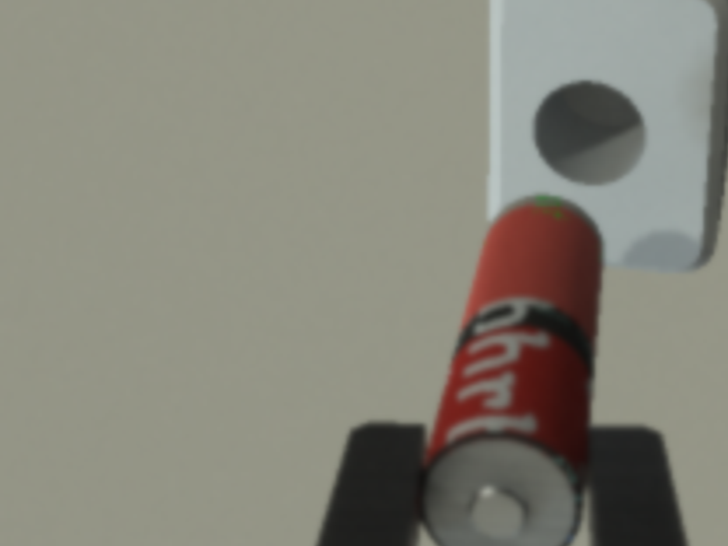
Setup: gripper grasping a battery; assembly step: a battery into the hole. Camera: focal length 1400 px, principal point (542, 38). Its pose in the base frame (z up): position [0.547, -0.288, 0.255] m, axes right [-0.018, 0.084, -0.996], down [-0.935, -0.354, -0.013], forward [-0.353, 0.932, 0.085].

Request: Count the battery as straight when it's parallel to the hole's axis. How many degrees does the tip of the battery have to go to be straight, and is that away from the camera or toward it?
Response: 5°, toward the camera
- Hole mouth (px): (589, 134)

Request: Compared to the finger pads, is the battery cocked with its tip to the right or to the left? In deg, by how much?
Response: Right, 5°
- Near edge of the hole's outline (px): (607, 85)
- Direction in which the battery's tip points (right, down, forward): [0.08, -0.29, 0.95]
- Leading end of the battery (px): (544, 248)

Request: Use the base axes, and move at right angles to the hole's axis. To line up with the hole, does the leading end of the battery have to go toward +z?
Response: No

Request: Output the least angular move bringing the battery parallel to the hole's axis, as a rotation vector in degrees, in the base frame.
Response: [-6, 0, -4]
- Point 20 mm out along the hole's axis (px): (563, 203)

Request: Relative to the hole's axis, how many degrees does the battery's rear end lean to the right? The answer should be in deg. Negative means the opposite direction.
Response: +5

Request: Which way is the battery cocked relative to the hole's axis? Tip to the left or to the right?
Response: Left
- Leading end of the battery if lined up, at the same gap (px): (560, 211)

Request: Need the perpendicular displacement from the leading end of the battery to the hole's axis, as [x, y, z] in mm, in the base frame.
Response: [5.2, -0.2, -2.1]

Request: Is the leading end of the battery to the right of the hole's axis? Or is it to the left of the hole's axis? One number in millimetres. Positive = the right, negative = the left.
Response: -0.3

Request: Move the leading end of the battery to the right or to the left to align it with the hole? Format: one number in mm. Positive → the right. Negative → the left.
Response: +0.3
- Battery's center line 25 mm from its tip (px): (525, 355)

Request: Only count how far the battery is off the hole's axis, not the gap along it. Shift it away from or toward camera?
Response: Toward
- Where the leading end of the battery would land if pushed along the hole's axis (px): (574, 168)
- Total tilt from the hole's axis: 7°
